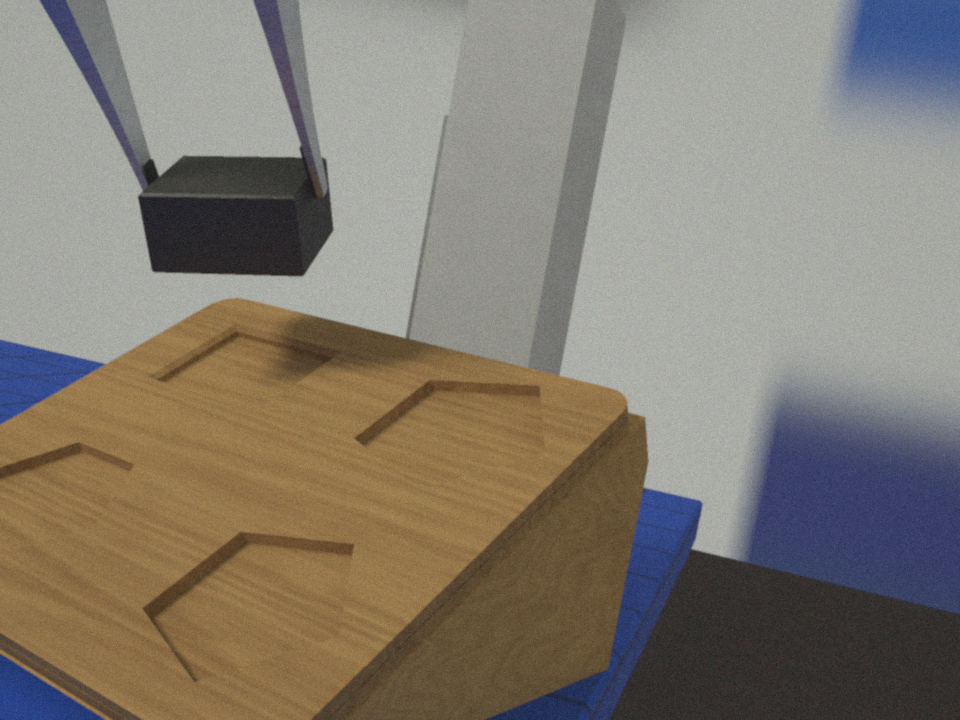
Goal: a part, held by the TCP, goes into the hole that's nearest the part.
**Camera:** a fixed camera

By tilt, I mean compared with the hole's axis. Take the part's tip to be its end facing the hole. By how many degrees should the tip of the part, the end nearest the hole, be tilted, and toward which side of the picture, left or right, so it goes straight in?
6° to the right

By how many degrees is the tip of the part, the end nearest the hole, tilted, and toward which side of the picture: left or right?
6° to the left

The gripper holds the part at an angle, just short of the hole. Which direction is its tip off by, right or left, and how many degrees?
Left, 6 degrees

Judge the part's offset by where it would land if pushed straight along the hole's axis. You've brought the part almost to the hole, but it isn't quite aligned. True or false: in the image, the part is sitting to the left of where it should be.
False

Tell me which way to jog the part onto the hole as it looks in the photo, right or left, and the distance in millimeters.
Left, 11.5 millimeters

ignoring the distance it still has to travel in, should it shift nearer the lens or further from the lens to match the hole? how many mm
further from the lens, 3.8 mm

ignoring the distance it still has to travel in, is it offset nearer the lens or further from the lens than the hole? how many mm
nearer the lens, 3.8 mm

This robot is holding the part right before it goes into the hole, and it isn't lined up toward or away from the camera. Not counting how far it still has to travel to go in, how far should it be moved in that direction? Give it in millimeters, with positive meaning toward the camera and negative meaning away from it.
-3.8 mm

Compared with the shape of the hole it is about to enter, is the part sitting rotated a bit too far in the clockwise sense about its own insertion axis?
No
